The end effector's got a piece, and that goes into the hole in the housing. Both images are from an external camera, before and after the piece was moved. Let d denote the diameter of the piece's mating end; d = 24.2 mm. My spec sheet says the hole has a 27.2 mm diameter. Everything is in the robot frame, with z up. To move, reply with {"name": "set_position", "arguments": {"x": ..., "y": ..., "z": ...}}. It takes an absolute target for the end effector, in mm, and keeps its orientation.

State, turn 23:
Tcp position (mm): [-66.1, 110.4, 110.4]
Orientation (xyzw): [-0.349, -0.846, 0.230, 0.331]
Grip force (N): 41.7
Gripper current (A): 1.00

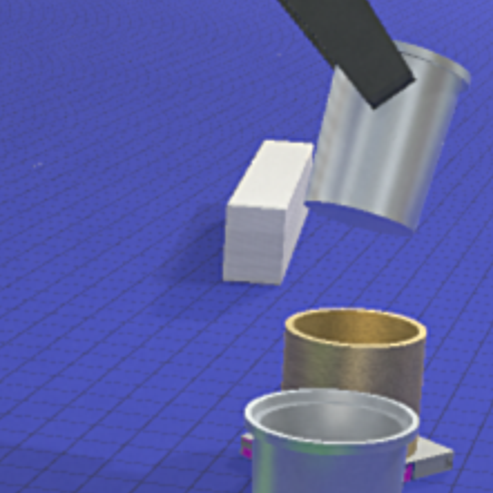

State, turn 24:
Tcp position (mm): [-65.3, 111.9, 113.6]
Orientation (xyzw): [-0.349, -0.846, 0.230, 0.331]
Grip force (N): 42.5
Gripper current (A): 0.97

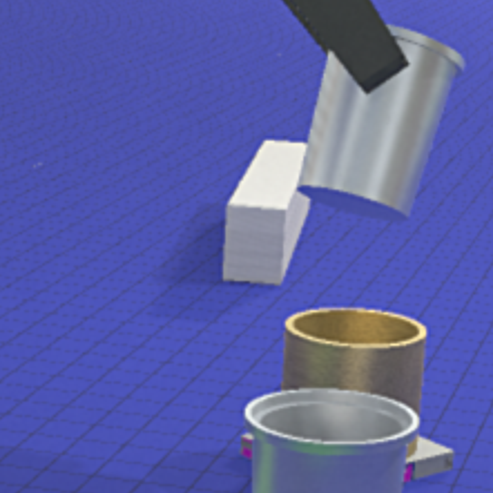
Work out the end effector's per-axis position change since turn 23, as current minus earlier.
[0.8, 1.5, 3.2]
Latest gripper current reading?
0.97 A
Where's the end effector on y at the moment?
111.9 mm
